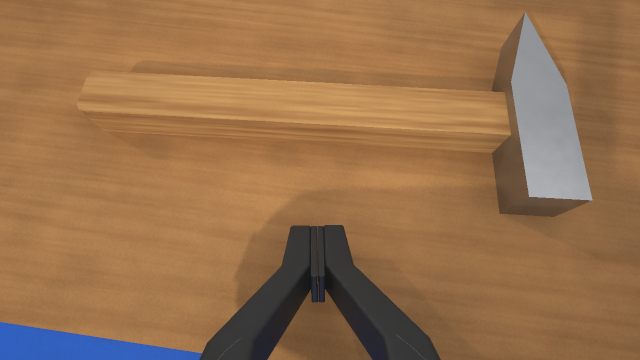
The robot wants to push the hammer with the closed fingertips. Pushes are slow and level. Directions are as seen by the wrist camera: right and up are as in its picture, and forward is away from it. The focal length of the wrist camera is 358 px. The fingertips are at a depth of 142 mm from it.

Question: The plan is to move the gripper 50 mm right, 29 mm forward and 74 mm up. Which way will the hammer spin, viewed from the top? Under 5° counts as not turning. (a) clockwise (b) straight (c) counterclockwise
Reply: a

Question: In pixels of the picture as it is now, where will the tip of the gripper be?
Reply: (422, 74)

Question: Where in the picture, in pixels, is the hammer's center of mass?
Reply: (500, 125)

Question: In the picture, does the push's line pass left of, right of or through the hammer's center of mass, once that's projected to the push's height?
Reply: Left of it

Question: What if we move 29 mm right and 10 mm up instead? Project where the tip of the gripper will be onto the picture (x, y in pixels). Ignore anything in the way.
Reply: (391, 213)
